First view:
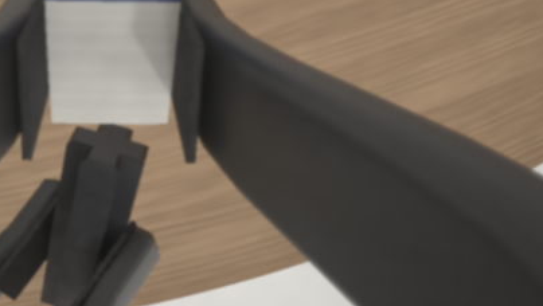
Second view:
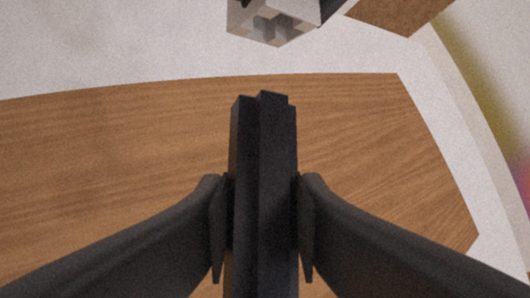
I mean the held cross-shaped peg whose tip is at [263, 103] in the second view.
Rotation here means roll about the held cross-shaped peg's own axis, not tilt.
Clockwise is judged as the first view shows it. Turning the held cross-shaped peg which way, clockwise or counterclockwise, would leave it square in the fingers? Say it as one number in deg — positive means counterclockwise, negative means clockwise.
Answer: -21
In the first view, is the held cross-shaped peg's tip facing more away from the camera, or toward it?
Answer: Toward
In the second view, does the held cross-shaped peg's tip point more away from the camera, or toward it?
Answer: Away
